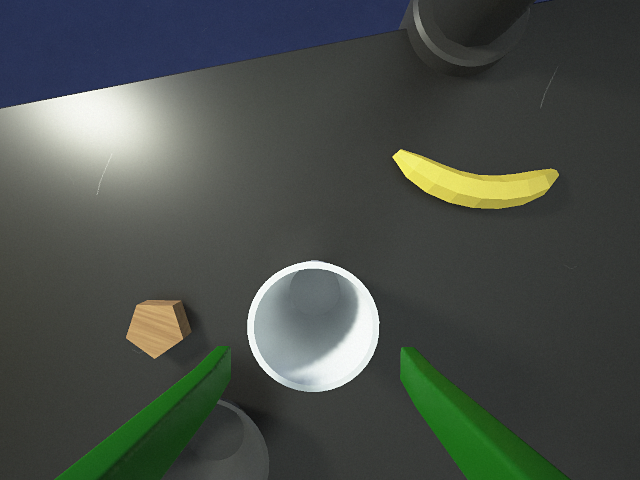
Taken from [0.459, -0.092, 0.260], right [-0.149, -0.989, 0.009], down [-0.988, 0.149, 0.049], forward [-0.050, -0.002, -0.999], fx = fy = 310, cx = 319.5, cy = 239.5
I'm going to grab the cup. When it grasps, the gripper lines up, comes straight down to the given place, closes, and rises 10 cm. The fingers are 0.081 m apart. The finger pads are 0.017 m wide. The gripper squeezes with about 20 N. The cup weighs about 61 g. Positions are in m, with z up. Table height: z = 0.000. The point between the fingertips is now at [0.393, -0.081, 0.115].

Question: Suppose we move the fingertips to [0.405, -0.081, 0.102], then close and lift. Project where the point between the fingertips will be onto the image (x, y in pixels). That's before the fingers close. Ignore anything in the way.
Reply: [312, 330]

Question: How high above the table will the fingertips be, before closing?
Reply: 0.102 m

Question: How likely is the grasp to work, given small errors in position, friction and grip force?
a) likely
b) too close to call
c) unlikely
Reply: c
